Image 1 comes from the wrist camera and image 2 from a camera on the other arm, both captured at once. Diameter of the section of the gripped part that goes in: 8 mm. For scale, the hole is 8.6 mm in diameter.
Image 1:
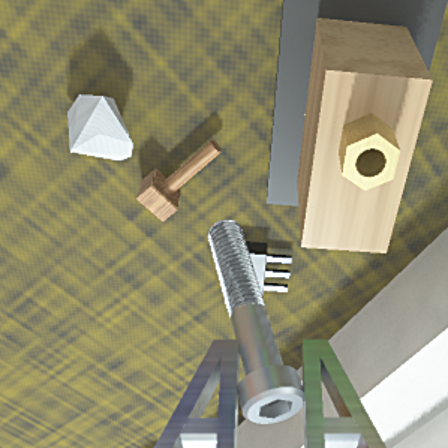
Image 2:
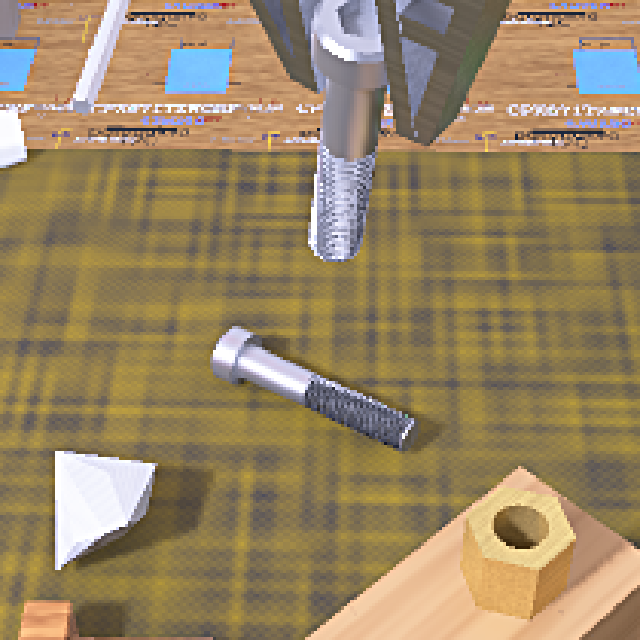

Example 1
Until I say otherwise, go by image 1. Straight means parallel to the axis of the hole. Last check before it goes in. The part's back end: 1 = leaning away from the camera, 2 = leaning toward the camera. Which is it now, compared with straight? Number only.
1
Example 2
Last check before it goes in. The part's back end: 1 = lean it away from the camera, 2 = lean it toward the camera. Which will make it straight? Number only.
2
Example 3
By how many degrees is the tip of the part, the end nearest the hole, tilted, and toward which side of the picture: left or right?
12.7° to the left
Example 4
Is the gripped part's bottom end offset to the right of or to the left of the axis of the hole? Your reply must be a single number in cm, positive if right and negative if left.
-3.80
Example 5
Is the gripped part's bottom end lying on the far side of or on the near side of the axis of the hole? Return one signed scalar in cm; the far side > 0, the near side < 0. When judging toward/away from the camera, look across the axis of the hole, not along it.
-0.51
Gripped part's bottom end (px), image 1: (224, 231)
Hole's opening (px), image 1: (370, 163)
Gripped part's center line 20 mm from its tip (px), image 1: (243, 295)
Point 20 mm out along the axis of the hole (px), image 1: (380, 201)
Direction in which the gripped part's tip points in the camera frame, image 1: [-0.25, -0.81, 0.54]
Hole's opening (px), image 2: (520, 526)
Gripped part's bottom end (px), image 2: (335, 241)
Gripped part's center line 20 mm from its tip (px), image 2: (346, 160)
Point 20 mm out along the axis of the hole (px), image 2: (534, 438)
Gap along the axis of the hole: 3.49 cm
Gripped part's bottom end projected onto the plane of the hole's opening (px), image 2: (334, 403)
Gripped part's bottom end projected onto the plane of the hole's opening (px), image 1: (231, 158)
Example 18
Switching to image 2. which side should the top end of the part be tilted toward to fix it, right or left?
left
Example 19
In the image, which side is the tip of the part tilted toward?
Left
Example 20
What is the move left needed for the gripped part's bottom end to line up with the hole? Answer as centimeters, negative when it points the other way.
-3.07
